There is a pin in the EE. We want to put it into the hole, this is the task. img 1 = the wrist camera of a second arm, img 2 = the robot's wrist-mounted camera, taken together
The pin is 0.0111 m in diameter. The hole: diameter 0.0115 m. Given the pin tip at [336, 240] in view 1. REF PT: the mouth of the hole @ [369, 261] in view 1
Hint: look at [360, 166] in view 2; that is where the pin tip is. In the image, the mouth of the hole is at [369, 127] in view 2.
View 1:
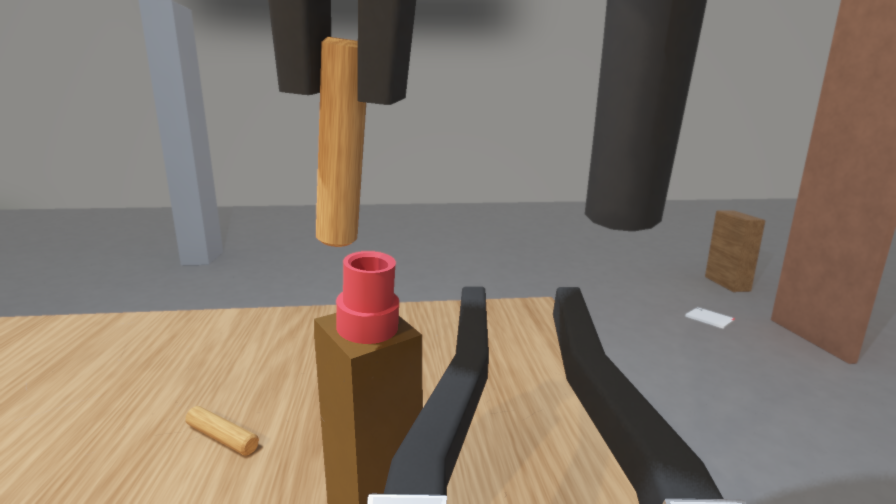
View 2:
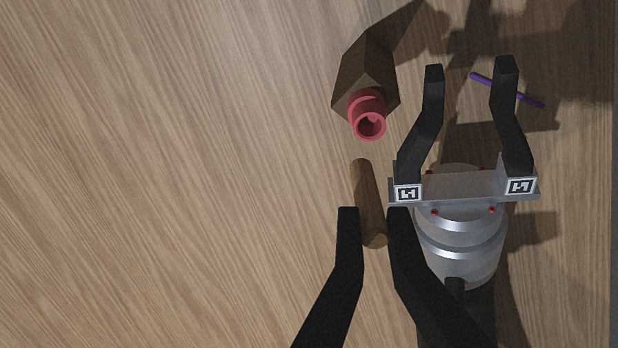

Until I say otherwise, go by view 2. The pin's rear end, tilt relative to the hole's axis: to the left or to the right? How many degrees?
right, 2°

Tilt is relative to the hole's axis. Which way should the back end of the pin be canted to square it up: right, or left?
It should be canted left.

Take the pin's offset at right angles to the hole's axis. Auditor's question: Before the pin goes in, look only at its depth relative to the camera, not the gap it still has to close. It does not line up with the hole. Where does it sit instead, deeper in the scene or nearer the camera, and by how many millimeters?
Deeper in the scene, 13 mm

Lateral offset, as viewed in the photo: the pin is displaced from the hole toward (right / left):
Left
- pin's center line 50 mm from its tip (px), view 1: [346, 43]
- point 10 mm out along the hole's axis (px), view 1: [370, 231]
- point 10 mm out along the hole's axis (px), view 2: [371, 137]
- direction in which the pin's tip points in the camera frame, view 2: [-0.02, -0.57, 0.82]
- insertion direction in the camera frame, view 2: [0.02, -0.57, 0.82]
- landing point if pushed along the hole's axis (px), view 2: [358, 153]
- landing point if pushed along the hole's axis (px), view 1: [336, 278]

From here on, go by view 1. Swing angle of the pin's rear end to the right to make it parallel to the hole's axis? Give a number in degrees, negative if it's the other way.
-2

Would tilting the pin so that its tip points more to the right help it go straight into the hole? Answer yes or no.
yes

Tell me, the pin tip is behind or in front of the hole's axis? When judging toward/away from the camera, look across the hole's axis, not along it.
in front

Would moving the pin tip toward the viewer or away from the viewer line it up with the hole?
away
